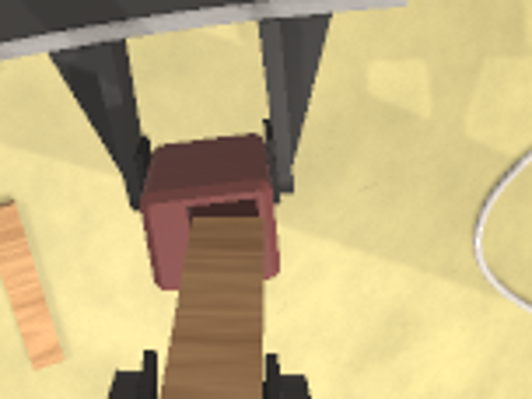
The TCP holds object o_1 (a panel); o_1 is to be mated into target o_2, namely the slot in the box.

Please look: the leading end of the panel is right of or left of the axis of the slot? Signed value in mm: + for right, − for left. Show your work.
Tip at (228, 226), slot at (223, 213)
Gap along the axis ≈ 11.1 mm
Pushed straight in, it lands at (228, 209)
Its miss has a component of 5.5 px right
Scale that way ≈ 3.9 px/mm
Offset = 5.5 / 3.9 = 1.4 mm
So: 1.4

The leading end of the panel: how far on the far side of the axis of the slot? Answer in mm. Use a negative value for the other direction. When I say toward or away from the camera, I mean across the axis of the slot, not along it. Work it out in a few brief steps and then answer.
Tip at (228, 226), slot at (223, 213)
Gap along the axis ≈ 11.1 mm
Pushed straight in, it lands at (228, 209)
Its miss has a component of 3.9 px towards the camera
Scale that way ≈ 3.6 px/mm
Offset = 3.9 / 3.6 = 1.1 mm
So: -1.1
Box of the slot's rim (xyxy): [186, 198, 259, 229]
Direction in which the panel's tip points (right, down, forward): [0.08, -0.59, 0.81]
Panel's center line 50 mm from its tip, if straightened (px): (228, 327)
